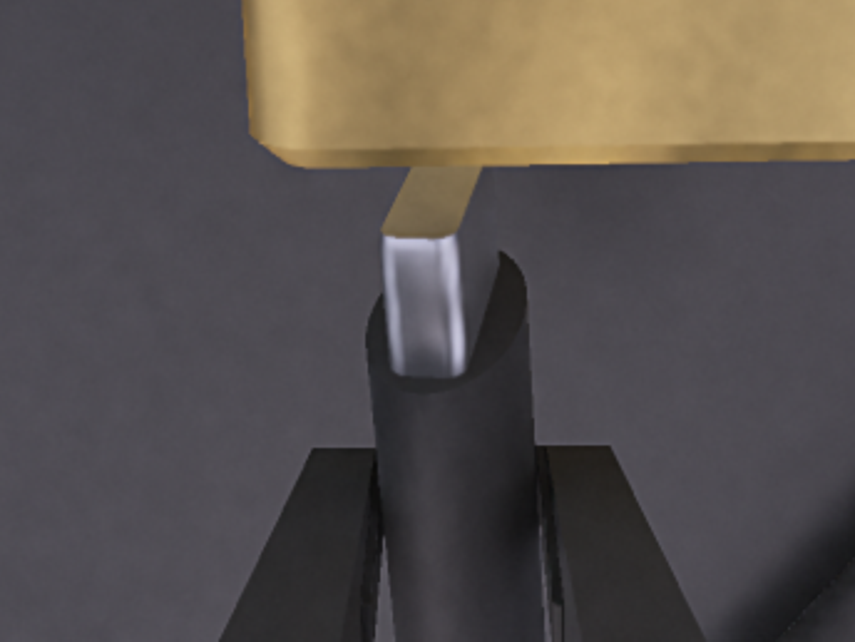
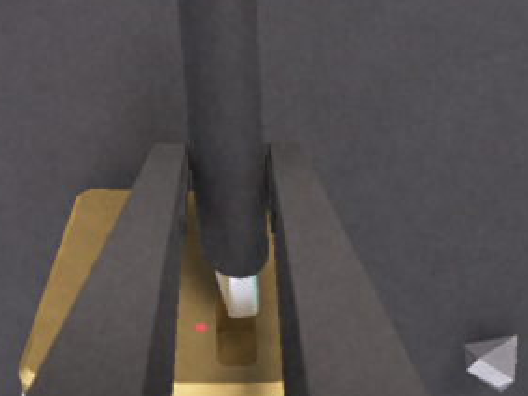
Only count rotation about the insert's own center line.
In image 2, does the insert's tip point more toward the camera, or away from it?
Away
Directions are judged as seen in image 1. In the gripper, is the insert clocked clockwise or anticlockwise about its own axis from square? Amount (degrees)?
Clockwise, 11 degrees
